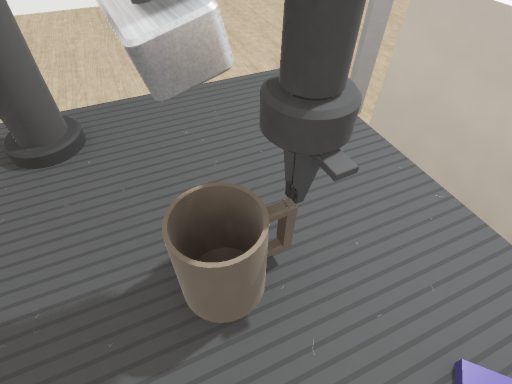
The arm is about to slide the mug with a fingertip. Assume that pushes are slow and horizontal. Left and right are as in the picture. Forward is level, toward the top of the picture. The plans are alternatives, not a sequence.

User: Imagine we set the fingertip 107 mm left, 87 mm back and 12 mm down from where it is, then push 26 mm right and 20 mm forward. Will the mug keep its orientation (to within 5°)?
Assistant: Yes

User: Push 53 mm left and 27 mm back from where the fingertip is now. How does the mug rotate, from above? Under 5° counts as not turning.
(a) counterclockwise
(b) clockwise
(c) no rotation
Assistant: a

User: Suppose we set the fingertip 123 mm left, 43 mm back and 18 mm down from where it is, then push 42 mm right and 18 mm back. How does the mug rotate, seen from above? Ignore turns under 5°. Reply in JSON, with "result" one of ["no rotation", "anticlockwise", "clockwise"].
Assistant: {"result": "anticlockwise"}
